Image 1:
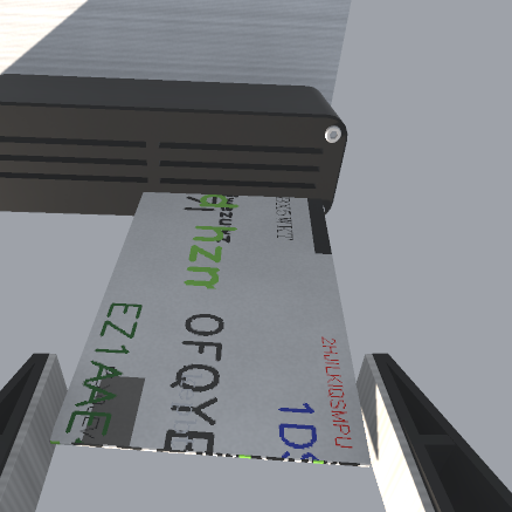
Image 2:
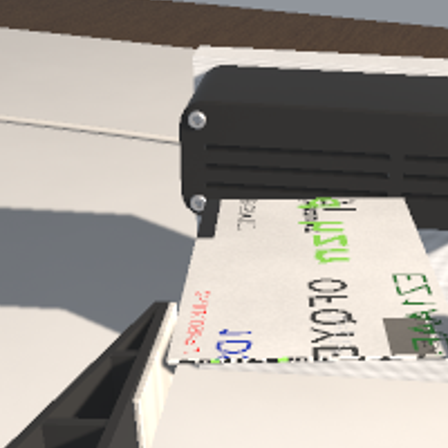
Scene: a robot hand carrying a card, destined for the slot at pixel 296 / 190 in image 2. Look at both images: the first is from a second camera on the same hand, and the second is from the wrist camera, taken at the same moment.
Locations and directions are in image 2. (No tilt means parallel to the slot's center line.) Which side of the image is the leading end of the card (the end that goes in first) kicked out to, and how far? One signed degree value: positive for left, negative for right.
4°
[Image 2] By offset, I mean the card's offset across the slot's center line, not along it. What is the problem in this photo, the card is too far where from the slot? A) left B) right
B
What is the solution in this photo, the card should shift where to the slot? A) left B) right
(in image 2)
A
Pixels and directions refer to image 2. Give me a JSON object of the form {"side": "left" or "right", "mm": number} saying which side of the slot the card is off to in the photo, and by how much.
{"side": "right", "mm": 2.9}
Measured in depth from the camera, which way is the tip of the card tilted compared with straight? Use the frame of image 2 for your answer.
Away from the camera
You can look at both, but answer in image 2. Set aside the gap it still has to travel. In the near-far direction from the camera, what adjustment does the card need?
Move it farther from the camera.
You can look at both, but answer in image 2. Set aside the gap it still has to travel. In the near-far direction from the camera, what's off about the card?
It's too near the camera.
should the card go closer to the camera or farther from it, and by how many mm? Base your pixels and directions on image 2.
farther from the camera, 7.3 mm
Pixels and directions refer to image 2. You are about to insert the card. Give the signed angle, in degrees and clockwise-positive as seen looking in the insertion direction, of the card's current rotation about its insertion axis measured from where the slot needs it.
-2°
